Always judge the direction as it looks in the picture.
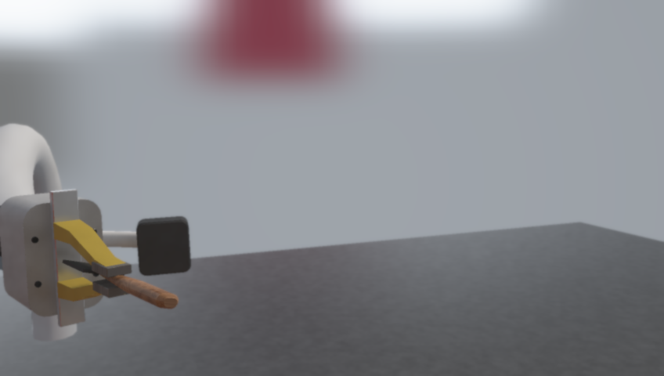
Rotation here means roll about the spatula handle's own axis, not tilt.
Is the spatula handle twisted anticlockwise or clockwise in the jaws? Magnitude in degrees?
17.8° clockwise

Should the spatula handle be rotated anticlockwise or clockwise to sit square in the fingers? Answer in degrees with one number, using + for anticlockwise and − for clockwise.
17.8
